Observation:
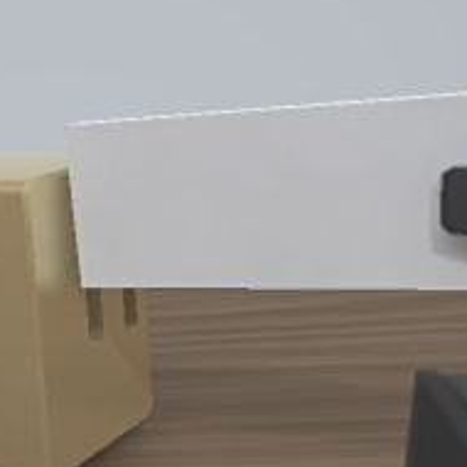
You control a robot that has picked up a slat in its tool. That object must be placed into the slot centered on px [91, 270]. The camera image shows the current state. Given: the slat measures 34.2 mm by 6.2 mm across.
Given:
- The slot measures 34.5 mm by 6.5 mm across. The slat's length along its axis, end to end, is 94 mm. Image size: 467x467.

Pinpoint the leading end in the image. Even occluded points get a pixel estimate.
[79, 204]

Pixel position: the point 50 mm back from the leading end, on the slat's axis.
[307, 196]

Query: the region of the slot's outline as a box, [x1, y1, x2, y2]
[78, 190, 104, 349]

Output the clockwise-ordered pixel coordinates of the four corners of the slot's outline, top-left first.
[78, 194], [93, 190], [104, 341], [90, 349]

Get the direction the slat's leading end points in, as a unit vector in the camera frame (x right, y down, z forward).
[-0.86, -0.01, 0.52]

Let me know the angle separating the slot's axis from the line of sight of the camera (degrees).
61°

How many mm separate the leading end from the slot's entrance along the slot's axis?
2 mm

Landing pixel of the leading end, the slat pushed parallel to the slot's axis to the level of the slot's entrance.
[71, 204]

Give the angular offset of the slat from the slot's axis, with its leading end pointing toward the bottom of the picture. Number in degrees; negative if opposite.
2

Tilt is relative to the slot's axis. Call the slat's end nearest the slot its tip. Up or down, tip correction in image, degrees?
Up 2°

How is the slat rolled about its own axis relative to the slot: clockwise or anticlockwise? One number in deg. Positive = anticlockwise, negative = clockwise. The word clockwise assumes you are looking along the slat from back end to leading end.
0

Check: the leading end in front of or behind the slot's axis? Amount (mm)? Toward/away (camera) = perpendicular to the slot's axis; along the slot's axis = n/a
in front, 10 mm

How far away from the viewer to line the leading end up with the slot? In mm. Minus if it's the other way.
10

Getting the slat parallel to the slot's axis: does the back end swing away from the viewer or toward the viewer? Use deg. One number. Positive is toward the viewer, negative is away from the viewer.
-1
